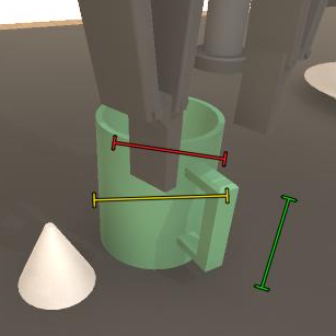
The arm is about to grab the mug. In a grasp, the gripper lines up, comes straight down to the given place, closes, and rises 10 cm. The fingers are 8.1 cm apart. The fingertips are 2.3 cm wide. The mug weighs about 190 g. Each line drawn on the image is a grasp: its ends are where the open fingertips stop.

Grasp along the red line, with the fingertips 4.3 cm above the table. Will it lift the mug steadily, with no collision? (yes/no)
no
